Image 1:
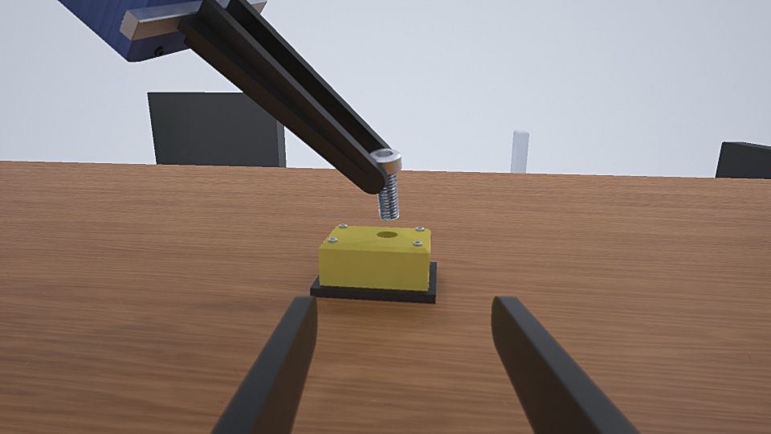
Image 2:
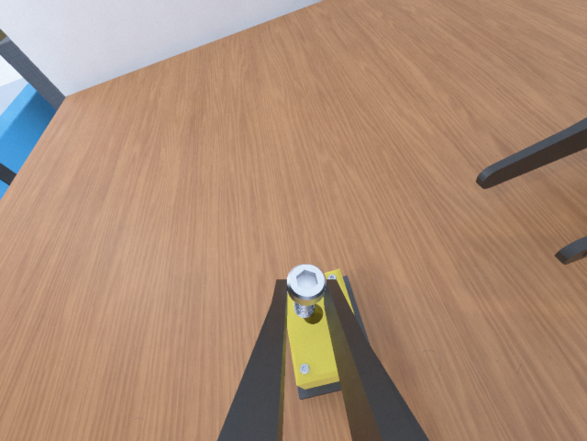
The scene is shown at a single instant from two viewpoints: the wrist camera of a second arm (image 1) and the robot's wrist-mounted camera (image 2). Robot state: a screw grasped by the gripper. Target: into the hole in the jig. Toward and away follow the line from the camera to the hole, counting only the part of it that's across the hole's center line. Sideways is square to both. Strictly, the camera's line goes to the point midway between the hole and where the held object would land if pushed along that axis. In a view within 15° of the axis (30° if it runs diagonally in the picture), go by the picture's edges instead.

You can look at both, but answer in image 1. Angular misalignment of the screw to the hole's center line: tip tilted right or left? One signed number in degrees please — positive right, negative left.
4

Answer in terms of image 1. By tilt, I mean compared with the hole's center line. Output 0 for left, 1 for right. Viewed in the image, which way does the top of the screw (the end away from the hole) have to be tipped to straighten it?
1

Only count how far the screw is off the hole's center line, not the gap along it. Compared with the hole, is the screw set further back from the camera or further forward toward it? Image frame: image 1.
Further back

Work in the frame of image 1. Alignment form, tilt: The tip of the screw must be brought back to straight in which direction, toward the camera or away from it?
The tip must be brought back 13° toward the camera.

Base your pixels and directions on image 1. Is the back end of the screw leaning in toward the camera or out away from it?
toward

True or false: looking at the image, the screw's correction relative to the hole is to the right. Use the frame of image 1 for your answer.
False

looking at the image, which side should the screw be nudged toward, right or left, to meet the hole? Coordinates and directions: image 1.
left
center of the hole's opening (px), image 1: (387, 234)
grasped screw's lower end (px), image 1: (389, 216)
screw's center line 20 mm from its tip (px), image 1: (386, 179)
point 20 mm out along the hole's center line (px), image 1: (387, 194)
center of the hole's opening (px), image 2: (312, 313)
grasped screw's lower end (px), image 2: (304, 308)
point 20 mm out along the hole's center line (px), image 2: (304, 299)
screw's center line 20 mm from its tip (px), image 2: (305, 292)
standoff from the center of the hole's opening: 8.4 mm
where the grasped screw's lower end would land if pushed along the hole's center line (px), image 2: (307, 313)
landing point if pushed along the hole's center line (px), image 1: (389, 233)

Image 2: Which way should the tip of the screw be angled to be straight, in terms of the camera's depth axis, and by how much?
Toward the camera, 7°

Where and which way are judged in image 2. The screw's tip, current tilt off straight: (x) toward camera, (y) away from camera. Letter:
y
